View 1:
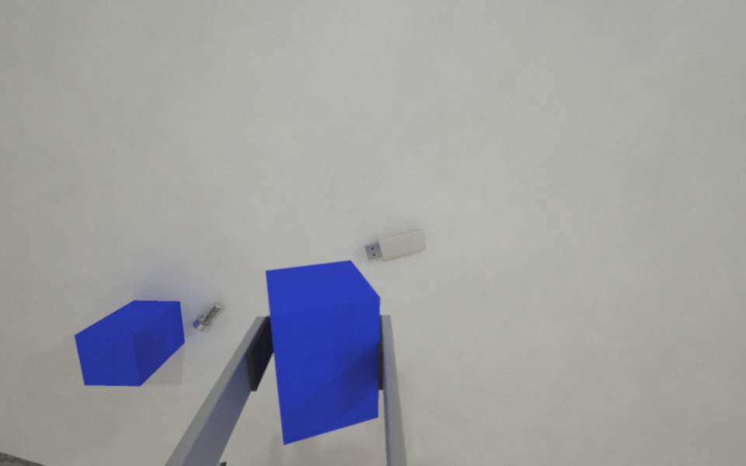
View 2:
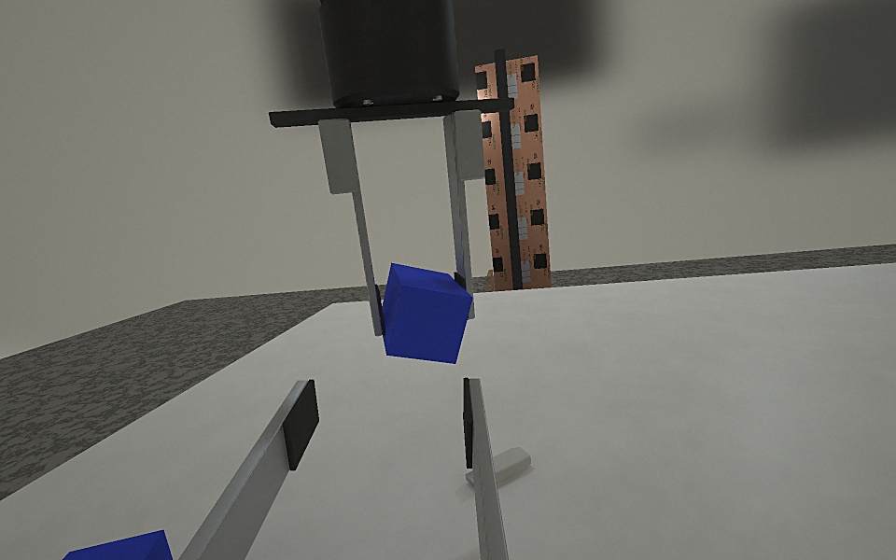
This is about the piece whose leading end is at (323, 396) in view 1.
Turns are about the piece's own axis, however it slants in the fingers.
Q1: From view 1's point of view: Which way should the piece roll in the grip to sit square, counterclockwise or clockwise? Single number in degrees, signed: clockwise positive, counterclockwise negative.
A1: 19
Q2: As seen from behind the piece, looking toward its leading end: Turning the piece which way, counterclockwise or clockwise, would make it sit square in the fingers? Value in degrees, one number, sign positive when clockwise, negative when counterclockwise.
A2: 19
